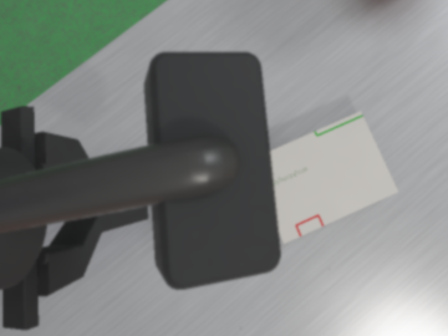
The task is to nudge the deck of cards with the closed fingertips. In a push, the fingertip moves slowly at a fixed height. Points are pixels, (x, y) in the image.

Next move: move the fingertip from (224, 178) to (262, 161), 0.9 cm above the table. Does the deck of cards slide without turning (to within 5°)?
No

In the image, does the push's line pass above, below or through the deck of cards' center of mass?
Above it

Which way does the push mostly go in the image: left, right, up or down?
right
